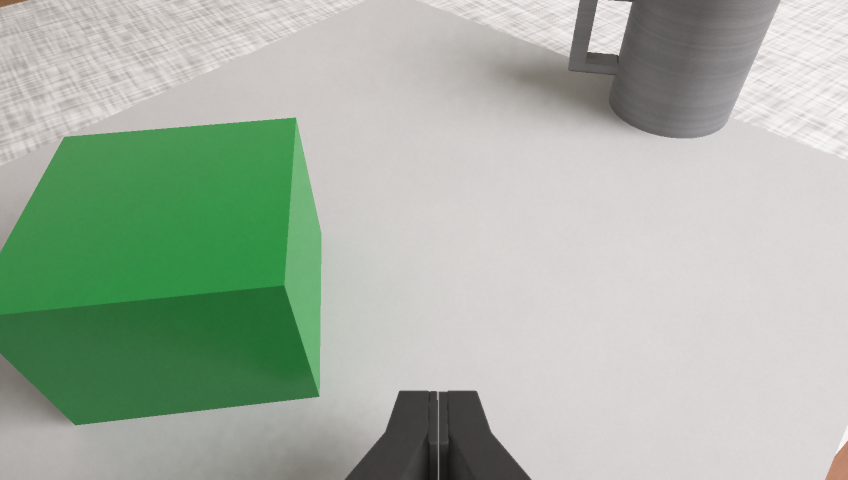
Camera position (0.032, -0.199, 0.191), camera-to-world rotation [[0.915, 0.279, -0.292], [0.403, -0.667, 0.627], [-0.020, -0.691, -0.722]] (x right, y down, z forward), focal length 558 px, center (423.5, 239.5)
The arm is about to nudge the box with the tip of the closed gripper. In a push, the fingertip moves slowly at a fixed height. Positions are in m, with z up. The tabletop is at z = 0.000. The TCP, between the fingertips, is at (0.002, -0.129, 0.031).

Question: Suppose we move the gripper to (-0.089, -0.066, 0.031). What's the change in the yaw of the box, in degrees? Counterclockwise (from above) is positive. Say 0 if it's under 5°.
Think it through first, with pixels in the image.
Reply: The push goes from (438, 425) to (296, 210).
In the image, it goes mostly up.
The center of mass is at (190, 265).
The push's line passes right of the center of mass.
Pushing up, right of the center of mass, turns it counterclockwise.
Answer: 25

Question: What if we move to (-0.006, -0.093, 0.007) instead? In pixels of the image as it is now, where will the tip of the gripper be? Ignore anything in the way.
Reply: (453, 361)

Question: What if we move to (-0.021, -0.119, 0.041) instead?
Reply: (380, 353)

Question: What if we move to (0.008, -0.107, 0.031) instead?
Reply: (481, 370)
